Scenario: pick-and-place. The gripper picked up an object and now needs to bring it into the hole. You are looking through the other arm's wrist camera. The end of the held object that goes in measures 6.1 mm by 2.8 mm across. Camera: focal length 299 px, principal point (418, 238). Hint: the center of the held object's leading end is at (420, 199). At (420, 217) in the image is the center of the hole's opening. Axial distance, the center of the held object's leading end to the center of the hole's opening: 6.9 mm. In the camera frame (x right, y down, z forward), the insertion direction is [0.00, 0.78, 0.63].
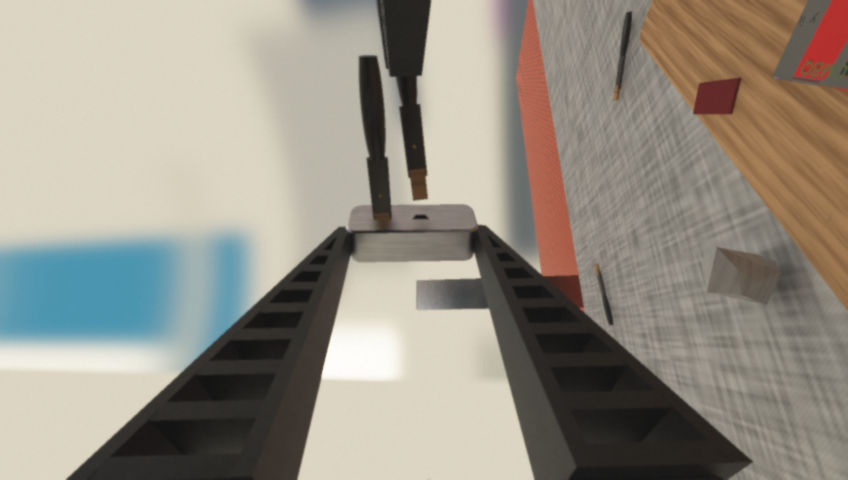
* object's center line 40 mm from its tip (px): (407, 87)
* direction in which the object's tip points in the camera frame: [0.12, 0.91, 0.40]
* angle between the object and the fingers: 17°
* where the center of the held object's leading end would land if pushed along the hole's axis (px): (420, 213)
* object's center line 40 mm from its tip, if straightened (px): (421, 89)
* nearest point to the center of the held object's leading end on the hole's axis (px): (420, 202)
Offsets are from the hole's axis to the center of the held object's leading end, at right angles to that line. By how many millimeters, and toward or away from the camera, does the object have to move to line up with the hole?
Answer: 2.5 mm toward the camera.
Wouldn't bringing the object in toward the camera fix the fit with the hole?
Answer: Yes
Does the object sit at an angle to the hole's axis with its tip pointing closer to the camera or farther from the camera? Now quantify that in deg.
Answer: closer, 15°
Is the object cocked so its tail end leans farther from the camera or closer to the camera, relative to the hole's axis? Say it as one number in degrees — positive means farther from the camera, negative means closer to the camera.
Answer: 15
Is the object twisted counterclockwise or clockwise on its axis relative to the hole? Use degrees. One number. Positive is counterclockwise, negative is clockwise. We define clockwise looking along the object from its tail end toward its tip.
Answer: -1
